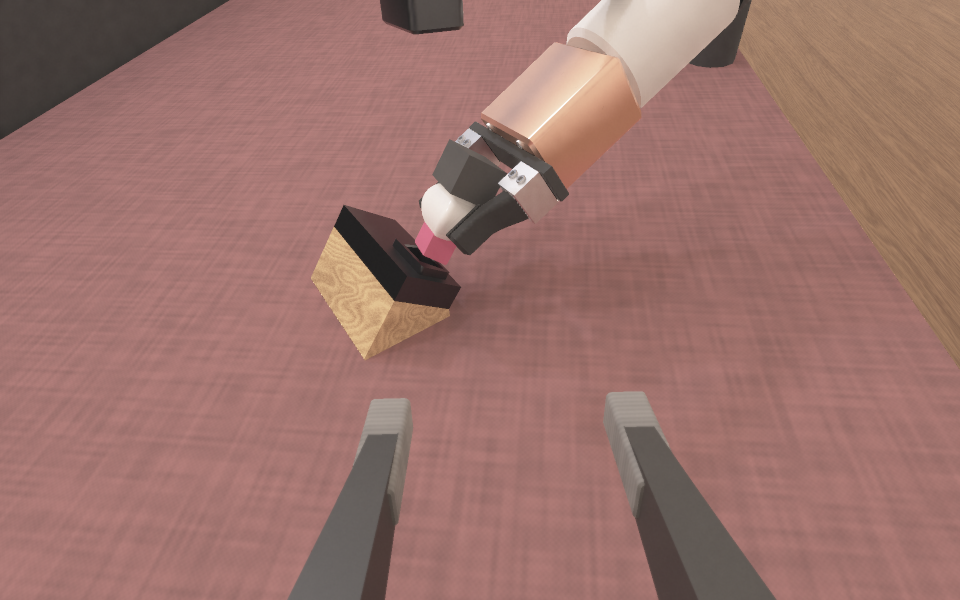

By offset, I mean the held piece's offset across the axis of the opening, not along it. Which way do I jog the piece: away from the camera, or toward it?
away
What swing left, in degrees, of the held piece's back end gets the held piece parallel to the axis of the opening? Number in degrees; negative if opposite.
-0.8
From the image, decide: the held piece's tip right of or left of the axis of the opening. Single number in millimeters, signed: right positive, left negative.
2.5
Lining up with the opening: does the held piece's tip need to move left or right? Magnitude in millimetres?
2.5 mm left
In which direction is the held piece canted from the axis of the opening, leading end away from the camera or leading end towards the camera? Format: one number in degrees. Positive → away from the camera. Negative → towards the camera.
0.3
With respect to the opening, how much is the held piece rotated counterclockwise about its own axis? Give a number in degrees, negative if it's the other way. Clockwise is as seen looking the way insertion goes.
-13.9
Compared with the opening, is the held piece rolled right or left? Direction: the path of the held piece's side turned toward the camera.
Left
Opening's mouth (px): [422, 255]
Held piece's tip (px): [429, 252]
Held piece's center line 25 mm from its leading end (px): [448, 213]
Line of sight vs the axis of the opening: 73.2°
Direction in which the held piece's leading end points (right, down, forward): [-0.47, 0.83, 0.31]
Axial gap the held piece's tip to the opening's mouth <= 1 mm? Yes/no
No
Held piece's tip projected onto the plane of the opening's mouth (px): [424, 260]
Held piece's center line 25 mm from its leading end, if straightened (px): [449, 213]
